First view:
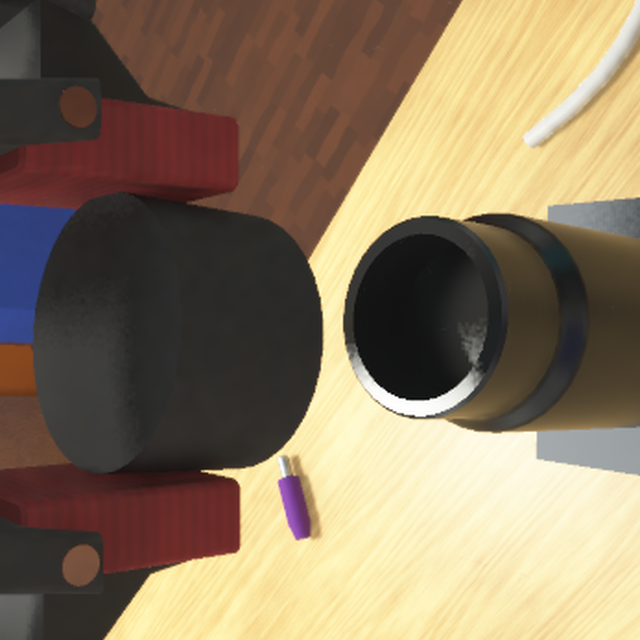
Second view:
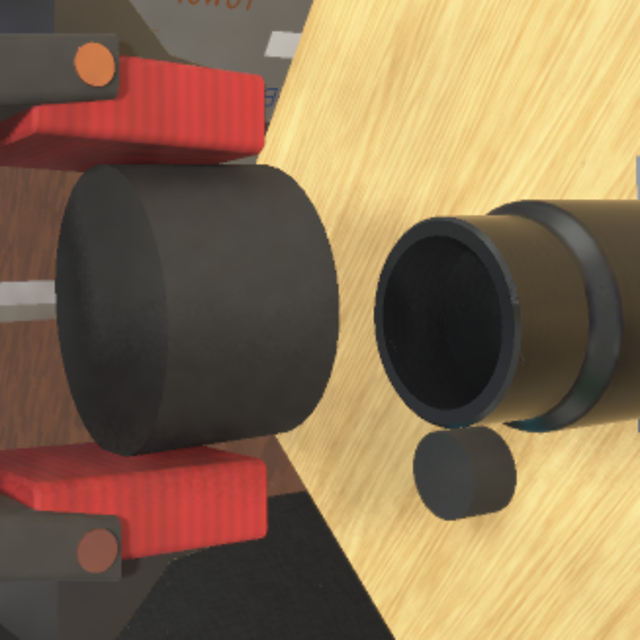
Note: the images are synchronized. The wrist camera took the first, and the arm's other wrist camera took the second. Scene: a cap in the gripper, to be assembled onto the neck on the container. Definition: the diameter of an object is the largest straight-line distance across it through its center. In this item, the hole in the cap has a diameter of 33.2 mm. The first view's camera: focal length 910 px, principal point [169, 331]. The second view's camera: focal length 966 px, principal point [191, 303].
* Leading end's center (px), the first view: [234, 341]
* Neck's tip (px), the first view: [415, 317]
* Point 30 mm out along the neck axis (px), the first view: [276, 306]
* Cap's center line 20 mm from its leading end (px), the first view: [115, 332]
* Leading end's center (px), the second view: [261, 299]
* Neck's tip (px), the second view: [437, 322]
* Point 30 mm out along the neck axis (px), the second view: [271, 334]
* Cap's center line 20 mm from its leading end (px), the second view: [124, 310]
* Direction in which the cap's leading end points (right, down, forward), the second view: [0.89, -0.07, 0.46]
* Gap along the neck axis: 34.1 mm
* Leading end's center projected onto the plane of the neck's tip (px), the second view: [455, 289]
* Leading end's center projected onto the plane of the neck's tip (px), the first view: [394, 348]
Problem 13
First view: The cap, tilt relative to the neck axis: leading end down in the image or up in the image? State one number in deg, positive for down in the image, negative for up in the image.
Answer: +1
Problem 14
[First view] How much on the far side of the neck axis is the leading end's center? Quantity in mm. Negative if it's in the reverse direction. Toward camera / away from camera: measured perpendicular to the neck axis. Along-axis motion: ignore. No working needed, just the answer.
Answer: +4.0
